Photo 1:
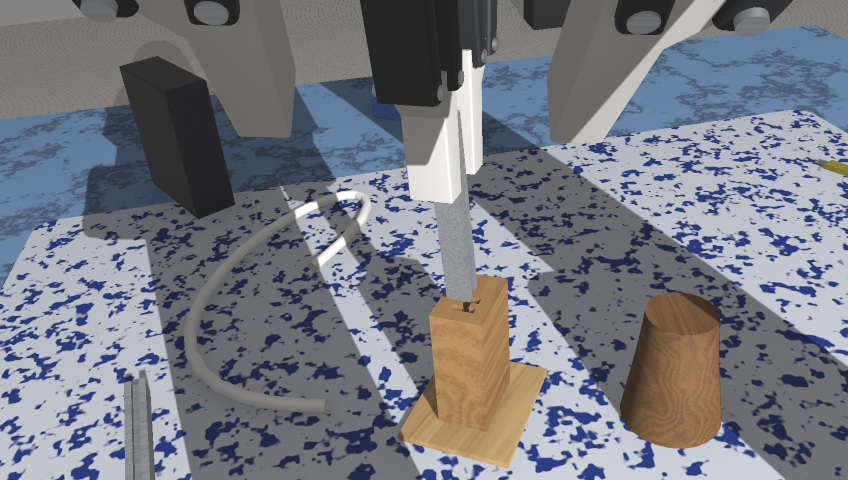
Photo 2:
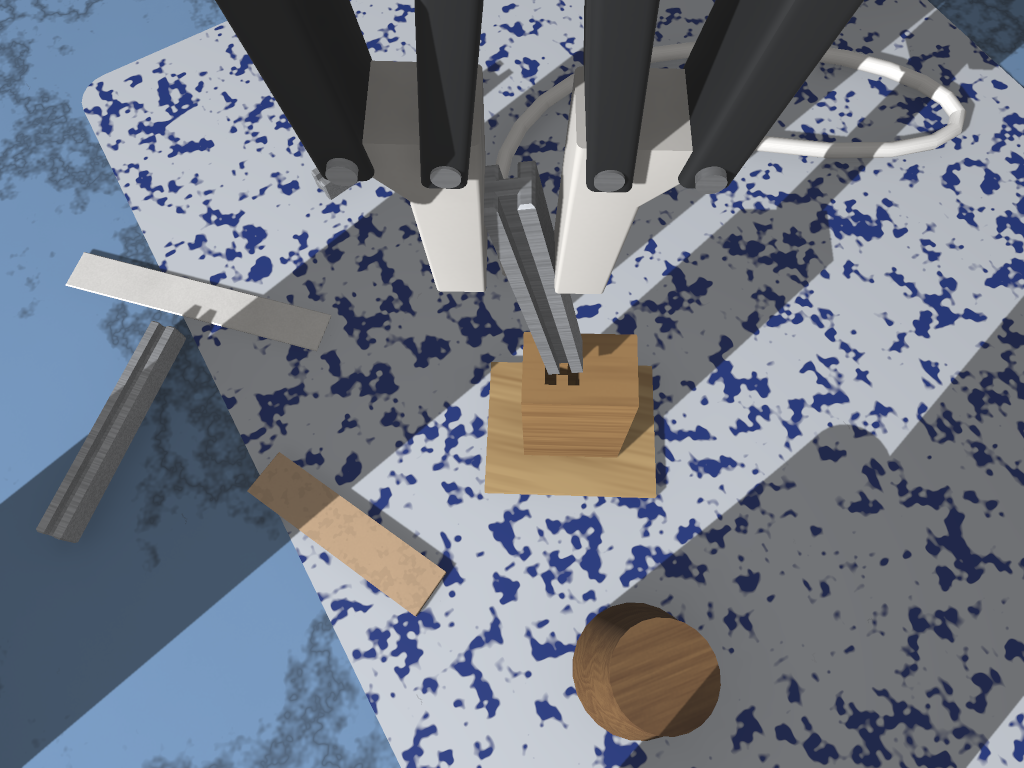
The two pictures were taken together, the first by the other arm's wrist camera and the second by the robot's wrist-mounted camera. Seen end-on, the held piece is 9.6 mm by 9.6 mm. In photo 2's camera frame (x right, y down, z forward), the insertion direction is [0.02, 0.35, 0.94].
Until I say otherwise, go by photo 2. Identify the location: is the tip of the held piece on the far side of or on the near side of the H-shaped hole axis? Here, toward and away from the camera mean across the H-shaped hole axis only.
Far side
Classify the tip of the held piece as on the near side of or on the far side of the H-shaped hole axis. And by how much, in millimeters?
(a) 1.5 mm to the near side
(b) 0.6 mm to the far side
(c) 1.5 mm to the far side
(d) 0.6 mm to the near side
c
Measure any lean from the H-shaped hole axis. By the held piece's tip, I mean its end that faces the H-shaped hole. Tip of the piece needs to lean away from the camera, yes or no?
No
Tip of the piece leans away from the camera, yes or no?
Yes
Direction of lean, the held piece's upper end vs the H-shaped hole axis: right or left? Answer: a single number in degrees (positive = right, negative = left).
-9.1
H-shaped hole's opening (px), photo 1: [465, 304]
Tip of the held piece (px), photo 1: [462, 292]
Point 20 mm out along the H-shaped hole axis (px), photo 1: [463, 262]
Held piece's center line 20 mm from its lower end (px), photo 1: [457, 255]
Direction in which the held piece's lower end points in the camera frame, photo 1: [0.12, 0.76, 0.64]
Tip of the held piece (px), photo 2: [565, 358]
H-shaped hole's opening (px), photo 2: [562, 368]
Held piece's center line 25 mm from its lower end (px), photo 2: [553, 321]
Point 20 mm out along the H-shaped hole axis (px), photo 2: [565, 340]
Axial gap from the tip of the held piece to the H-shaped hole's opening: 4.6 mm
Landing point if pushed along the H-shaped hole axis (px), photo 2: [565, 364]
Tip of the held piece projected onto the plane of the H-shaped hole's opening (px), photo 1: [462, 302]
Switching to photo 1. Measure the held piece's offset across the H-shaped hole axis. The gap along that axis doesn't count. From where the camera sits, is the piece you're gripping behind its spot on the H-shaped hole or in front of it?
Behind
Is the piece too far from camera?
Yes
